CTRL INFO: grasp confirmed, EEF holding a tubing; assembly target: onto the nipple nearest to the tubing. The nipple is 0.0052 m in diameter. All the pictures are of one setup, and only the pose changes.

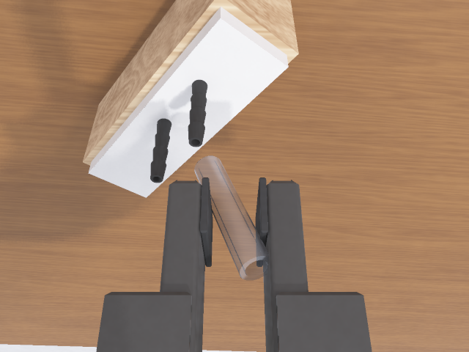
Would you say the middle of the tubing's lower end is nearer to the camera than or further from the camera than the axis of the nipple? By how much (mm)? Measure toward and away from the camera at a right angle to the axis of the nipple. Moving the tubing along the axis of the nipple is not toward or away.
further, 5.4 mm
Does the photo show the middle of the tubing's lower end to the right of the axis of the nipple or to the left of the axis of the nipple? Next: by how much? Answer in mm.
right, 4.0 mm
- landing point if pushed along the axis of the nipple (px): (208,155)
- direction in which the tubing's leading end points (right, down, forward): [-0.32, -0.61, 0.72]
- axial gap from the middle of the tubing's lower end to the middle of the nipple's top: 4.4 mm

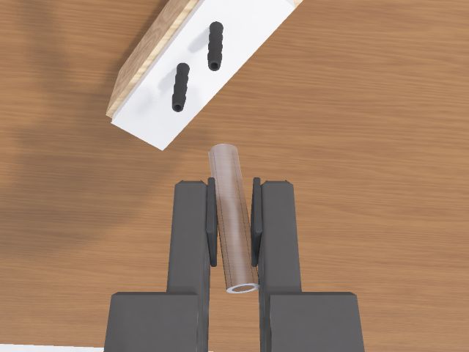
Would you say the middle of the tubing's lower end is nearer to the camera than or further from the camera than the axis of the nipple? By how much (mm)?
further, 6.0 mm
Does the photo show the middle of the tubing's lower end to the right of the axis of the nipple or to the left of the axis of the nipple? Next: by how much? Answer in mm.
right, 3.7 mm
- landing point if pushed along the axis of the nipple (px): (224,81)
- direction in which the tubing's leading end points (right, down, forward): [-0.14, -0.88, 0.46]
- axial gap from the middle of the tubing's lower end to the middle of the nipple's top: 34.6 mm
